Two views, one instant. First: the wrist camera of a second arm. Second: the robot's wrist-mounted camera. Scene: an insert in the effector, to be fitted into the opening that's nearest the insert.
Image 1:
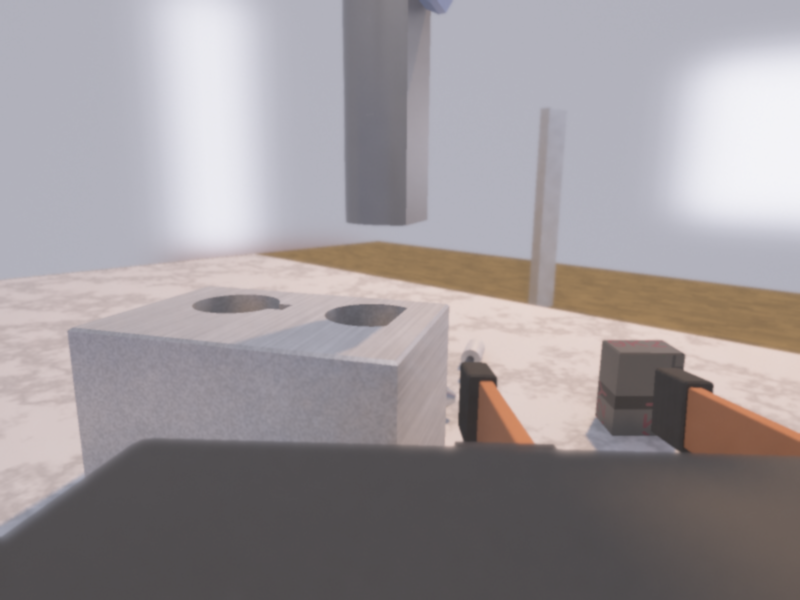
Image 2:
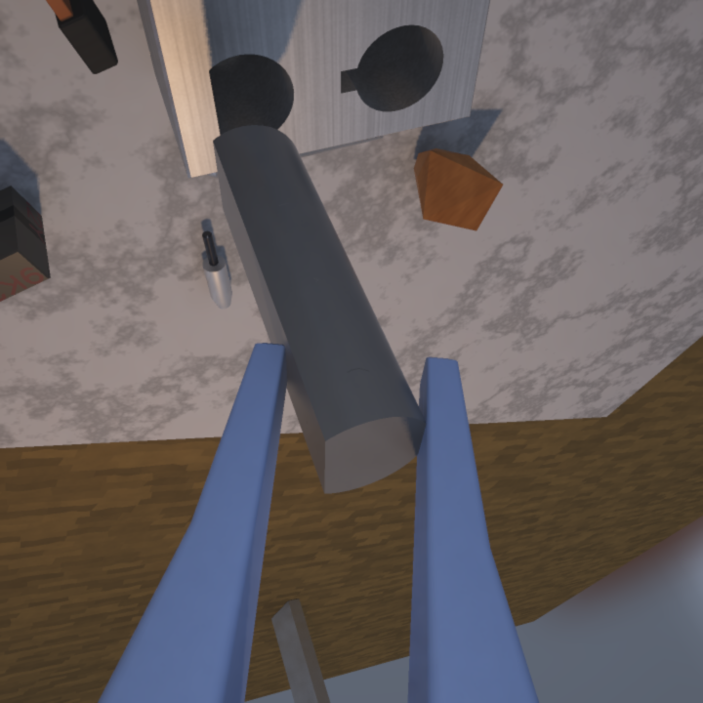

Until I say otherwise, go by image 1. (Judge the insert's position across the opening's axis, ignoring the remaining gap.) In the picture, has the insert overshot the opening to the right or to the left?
It has overshot to the right.

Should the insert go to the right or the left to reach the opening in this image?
The left

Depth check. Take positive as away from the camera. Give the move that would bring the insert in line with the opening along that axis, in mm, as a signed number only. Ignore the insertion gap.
+2.4

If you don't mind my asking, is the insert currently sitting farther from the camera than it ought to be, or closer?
closer

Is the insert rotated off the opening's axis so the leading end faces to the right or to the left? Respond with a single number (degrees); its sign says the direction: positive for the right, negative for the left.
0
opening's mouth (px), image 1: (371, 314)
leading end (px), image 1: (391, 221)
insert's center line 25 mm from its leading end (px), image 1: (392, 127)
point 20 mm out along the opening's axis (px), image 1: (371, 245)
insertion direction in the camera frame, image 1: [-0.02, 0.98, 0.21]
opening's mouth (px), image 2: (244, 101)
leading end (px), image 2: (248, 170)
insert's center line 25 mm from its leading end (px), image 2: (277, 242)
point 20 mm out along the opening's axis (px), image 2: (265, 149)
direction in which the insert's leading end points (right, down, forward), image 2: [-0.34, -0.78, 0.53]
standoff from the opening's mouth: 27.1 mm
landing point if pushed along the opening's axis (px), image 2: (222, 104)
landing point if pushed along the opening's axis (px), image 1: (391, 316)

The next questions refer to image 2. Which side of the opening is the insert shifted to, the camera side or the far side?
The camera side, 1.8 mm.

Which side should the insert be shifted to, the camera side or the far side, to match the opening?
The far side, 1.8 mm.
